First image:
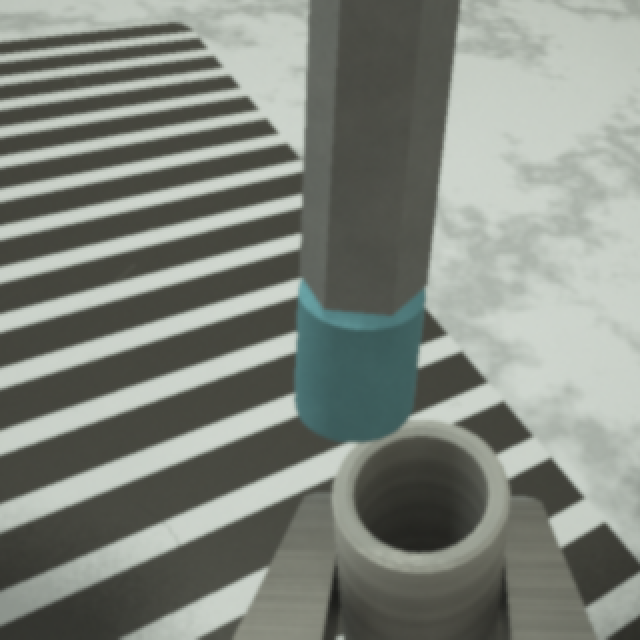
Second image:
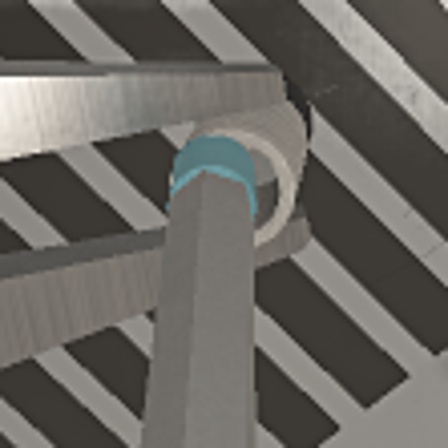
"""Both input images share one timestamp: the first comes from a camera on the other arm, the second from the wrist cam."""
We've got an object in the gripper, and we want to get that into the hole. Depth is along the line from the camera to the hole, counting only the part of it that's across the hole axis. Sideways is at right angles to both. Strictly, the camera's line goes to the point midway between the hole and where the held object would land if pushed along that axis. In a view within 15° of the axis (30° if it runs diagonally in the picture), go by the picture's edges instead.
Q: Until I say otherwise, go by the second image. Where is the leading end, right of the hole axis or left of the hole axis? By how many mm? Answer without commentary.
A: Left, 3.0 mm

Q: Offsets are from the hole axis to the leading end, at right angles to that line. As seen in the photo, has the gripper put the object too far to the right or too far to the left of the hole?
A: It has put it too far to the left.

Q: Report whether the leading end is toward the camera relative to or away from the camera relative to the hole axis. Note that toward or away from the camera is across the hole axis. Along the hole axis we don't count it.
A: Toward

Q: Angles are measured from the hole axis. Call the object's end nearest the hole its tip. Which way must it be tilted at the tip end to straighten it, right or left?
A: right

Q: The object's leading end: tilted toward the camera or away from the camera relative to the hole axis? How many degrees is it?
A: Toward, 1 degree

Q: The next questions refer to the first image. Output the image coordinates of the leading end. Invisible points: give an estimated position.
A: (353, 407)

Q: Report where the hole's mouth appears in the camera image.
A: (421, 486)

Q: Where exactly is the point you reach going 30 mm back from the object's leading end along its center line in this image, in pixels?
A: (379, 72)

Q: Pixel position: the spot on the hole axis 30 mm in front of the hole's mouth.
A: (422, 213)

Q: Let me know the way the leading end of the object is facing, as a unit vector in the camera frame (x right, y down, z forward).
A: [-0.10, 0.90, 0.43]

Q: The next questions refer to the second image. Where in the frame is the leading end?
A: (213, 170)

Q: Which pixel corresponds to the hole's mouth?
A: (231, 192)

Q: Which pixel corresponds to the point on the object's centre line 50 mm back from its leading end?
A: (204, 357)

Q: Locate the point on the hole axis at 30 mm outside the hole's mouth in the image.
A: (199, 270)

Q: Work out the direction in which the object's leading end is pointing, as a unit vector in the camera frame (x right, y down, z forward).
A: [0.04, -0.36, 0.93]

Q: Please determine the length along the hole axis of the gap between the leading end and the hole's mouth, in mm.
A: 9.9 mm

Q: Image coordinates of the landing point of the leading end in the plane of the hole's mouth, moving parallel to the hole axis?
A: (223, 149)

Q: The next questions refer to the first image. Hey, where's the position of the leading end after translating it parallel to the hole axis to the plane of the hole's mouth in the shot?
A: (358, 484)
